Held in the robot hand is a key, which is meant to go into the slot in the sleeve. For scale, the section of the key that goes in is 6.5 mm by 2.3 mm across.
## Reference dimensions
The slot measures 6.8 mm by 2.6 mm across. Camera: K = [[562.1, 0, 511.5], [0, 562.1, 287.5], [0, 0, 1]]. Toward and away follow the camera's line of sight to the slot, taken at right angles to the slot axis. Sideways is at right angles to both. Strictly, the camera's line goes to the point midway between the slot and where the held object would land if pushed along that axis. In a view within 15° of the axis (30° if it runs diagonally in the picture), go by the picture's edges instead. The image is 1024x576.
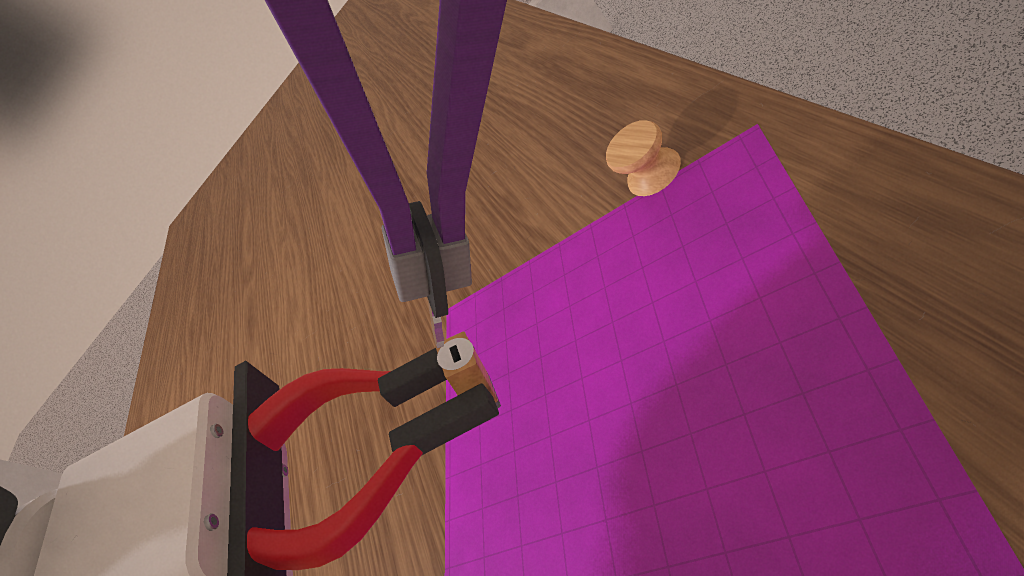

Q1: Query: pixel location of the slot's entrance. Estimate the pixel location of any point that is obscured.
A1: (455, 353)
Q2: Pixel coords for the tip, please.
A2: (439, 345)
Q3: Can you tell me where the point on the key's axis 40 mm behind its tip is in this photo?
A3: (425, 247)
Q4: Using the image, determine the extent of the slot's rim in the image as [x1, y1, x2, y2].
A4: [449, 344, 461, 363]
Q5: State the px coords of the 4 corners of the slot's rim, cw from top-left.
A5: (449, 347), (456, 344), (461, 359), (454, 363)
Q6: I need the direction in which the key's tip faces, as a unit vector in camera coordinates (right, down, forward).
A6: [0.00, 0.71, 0.71]
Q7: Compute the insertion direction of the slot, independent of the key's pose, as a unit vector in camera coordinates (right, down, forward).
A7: [0.27, 0.65, 0.71]
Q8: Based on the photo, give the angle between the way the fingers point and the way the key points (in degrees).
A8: 0°
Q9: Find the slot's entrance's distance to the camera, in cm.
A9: 18.5 cm
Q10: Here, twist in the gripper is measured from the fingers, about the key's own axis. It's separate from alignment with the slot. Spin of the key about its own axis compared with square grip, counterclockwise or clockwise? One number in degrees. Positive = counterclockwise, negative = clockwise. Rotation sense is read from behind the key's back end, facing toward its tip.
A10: 0
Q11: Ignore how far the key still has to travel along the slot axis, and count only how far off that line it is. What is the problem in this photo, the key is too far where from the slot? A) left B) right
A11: A
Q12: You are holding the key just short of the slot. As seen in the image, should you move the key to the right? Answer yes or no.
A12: Yes
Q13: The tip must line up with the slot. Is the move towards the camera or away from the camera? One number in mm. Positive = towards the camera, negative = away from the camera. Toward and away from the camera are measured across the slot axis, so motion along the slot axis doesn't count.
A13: -1.6
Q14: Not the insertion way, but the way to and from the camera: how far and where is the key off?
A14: 1.6 mm too close to the camera
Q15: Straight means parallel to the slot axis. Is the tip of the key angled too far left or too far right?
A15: Too far left
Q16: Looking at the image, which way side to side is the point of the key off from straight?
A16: Left
